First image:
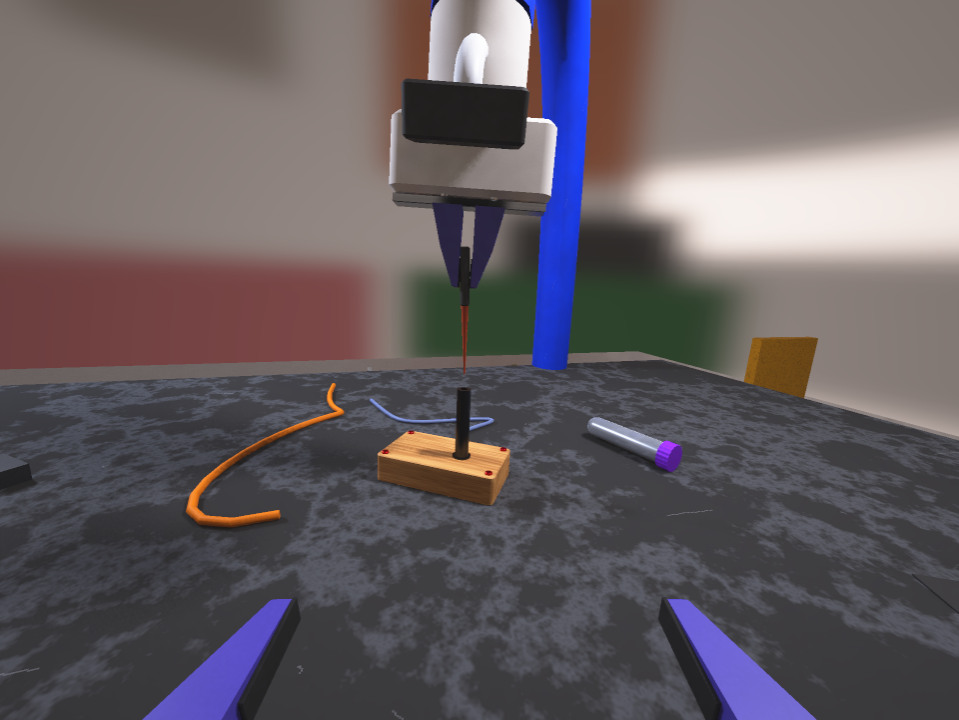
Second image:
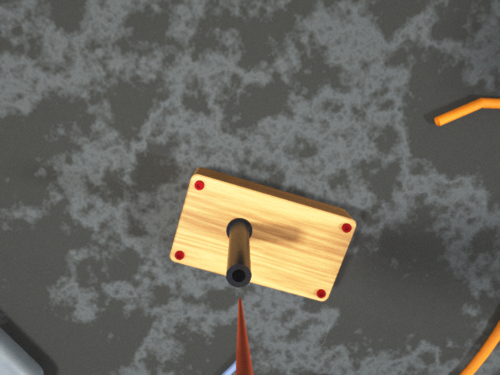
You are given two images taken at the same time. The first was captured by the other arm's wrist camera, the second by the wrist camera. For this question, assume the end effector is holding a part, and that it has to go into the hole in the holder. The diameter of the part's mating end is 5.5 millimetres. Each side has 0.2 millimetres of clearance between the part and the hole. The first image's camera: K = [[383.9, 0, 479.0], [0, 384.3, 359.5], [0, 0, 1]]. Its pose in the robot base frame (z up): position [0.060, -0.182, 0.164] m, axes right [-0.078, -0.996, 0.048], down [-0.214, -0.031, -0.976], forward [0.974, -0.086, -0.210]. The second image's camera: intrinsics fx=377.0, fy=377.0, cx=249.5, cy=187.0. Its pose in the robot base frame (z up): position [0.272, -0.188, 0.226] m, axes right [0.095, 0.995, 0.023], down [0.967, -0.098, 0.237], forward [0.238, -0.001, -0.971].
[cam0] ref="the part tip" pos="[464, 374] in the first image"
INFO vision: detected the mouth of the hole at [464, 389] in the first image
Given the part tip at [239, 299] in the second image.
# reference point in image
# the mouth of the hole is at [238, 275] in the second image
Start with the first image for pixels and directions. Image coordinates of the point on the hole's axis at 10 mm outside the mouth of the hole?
[464, 376]

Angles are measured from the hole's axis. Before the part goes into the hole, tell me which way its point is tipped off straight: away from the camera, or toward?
Away

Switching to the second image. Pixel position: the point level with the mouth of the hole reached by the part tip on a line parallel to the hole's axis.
[240, 286]

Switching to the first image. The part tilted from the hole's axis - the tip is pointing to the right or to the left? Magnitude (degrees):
Right, 2°

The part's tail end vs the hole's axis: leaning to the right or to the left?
Left

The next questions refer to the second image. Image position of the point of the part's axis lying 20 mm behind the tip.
[241, 324]

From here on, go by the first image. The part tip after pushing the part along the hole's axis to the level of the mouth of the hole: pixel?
[463, 387]

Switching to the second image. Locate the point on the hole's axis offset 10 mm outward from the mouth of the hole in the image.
[238, 287]

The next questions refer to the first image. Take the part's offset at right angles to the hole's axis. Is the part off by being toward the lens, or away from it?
Away from the lens, 5 mm.

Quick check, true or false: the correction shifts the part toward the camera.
True

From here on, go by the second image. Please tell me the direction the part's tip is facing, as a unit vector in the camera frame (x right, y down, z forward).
[-0.05, -0.15, 0.99]

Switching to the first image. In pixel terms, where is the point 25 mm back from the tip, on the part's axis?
[464, 343]

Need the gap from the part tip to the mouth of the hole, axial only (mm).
10 mm
